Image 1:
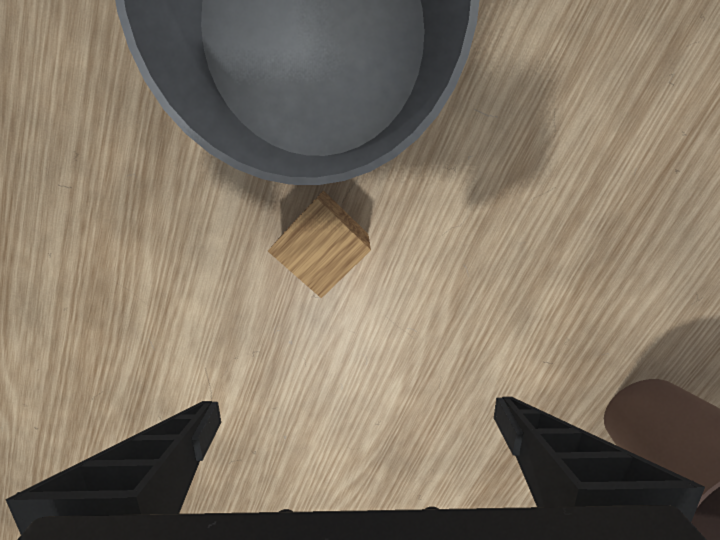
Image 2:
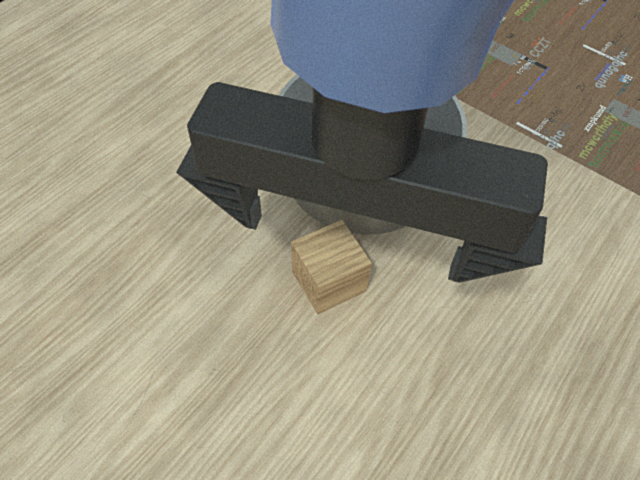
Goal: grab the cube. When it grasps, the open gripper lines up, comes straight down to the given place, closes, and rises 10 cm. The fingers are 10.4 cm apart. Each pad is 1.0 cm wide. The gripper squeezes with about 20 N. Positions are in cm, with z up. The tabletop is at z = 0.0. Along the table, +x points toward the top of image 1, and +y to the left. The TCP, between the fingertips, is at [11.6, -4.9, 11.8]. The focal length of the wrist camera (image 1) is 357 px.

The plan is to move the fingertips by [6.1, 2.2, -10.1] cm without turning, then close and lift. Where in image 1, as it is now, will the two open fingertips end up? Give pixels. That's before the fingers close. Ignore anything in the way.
[231, 208] and [407, 206]

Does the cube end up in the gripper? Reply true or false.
false
